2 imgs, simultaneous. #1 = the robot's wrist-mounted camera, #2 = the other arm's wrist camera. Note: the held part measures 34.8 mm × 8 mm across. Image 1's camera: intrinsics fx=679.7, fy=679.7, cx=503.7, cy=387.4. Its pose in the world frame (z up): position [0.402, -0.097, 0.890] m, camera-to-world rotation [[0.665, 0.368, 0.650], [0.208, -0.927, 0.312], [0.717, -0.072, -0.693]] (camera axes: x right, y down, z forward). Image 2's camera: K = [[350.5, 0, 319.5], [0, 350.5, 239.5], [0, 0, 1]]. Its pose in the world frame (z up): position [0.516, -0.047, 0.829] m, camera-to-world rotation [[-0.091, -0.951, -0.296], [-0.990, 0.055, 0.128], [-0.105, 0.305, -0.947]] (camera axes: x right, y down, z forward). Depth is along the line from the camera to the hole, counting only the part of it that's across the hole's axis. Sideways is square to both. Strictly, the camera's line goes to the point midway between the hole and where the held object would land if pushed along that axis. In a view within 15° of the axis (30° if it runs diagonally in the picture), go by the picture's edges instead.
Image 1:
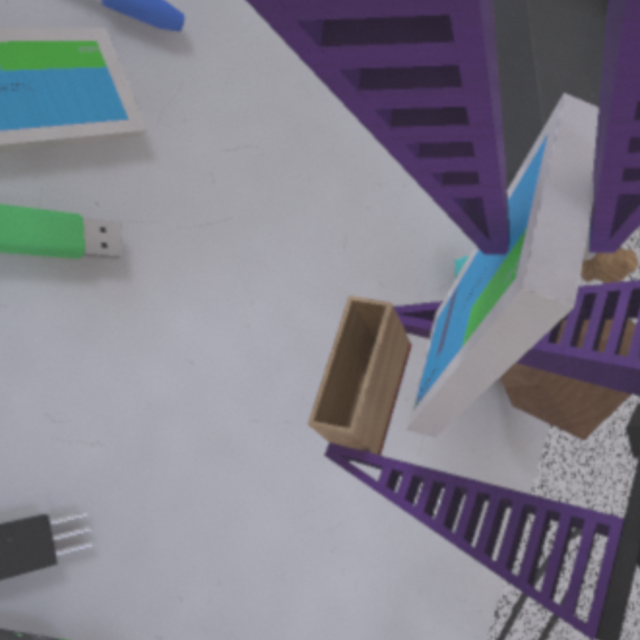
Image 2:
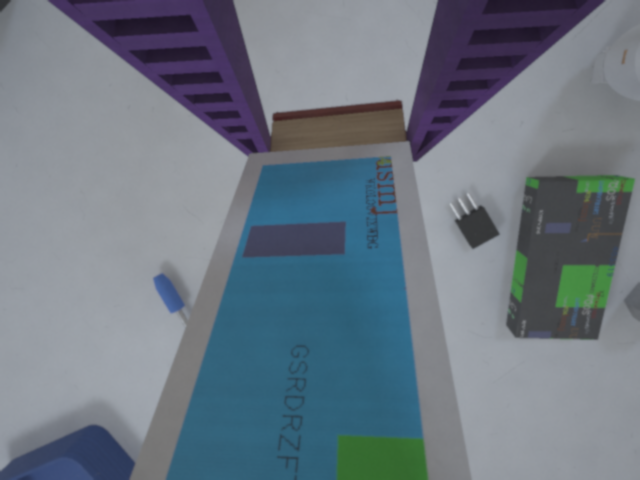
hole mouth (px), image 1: [350, 361]
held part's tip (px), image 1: [435, 373]
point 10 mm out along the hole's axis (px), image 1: [340, 348]
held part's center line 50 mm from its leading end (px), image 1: [487, 304]
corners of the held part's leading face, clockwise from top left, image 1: [436, 312], [463, 321], [434, 438], [405, 429]
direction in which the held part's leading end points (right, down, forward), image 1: [-0.30, 0.27, 0.91]
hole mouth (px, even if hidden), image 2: [339, 205]
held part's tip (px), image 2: [328, 162]
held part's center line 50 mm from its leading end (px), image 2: [307, 390]
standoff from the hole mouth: 1.9 mm
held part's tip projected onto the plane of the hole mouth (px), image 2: [328, 155]
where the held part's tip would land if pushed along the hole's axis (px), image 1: [436, 376]
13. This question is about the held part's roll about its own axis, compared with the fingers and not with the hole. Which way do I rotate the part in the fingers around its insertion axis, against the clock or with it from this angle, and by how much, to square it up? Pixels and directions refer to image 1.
Against the clock, 11°
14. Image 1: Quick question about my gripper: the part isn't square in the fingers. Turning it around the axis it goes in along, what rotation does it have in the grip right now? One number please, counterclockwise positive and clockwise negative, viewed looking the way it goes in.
-11°
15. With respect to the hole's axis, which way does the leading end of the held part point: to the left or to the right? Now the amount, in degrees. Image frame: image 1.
left, 16°
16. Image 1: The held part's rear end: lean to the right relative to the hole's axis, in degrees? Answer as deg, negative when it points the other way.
16
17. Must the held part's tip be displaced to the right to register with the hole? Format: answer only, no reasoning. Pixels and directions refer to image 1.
no
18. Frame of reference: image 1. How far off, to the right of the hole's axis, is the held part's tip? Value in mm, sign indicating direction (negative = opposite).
18.3
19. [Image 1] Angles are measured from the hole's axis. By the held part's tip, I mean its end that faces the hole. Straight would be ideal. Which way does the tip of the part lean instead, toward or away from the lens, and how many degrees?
Away from the lens, 14°
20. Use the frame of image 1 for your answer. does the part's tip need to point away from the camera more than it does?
no
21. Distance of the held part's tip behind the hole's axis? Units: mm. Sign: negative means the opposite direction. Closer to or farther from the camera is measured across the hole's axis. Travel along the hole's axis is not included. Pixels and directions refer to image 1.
-16.7
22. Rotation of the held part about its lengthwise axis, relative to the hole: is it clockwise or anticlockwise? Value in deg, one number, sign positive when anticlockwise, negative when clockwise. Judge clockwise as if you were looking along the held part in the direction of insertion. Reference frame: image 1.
1
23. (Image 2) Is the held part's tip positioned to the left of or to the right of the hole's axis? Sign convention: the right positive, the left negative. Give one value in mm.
-2.6
